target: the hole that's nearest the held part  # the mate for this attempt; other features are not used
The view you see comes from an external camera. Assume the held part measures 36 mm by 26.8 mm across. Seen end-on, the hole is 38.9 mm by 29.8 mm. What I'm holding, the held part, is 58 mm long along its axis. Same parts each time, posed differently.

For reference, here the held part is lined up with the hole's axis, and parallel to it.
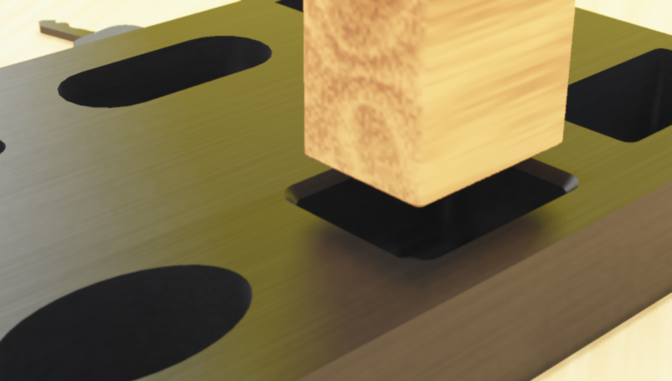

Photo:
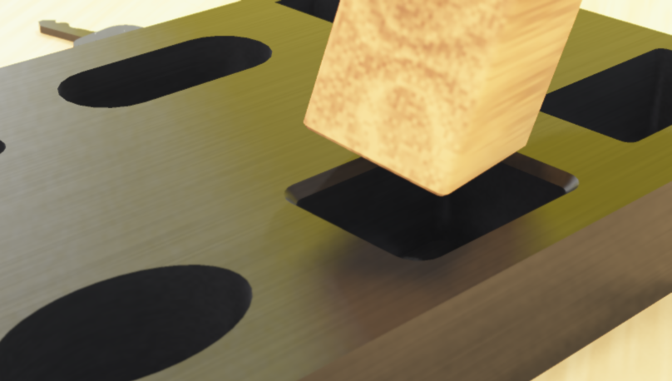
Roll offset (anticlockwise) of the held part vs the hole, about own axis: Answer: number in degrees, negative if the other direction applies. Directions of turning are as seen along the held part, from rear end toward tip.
+16.3
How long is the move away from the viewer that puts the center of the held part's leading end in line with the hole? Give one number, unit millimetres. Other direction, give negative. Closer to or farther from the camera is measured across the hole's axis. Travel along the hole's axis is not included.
-2
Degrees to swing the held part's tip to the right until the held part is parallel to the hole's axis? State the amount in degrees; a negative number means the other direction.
+15.8
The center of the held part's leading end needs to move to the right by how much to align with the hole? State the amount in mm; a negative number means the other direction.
+3
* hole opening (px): x=432, y=187
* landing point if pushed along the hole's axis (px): x=416, y=180
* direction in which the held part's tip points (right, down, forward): [-0.28, 0.86, 0.43]
